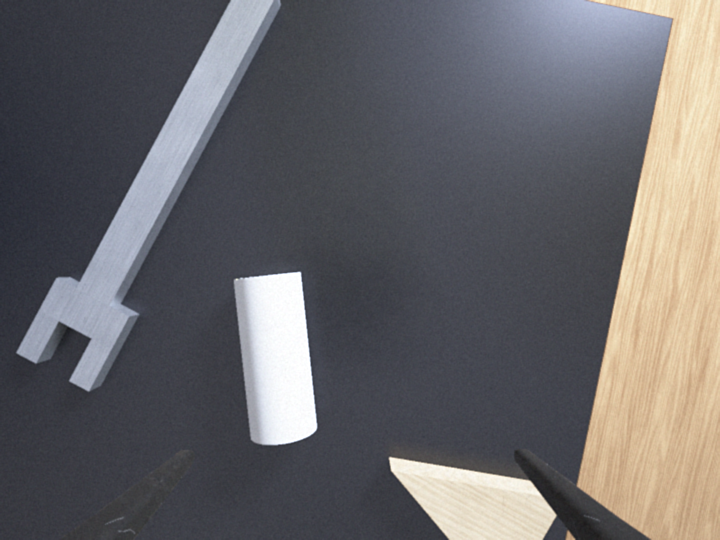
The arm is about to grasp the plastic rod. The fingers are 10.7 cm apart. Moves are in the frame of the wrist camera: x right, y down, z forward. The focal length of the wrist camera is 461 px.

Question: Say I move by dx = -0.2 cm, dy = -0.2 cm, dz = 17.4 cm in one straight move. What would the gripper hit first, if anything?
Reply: The plastic rod

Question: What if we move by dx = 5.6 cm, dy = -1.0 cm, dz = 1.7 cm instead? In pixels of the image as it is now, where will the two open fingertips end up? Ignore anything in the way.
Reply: (361, 410) and (648, 409)

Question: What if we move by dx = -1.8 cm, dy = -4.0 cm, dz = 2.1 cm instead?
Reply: (165, 327) and (447, 327)

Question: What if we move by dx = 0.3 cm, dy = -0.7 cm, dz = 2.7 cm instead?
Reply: (226, 410) and (498, 410)

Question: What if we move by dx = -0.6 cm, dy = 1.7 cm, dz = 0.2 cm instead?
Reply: (180, 503) and (495, 501)

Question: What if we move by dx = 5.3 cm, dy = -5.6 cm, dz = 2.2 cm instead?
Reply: (352, 287) and (632, 287)

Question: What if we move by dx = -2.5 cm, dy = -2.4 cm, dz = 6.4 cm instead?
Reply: (189, 349) and (415, 349)

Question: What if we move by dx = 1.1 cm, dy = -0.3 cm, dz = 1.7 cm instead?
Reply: (240, 428) and (527, 427)
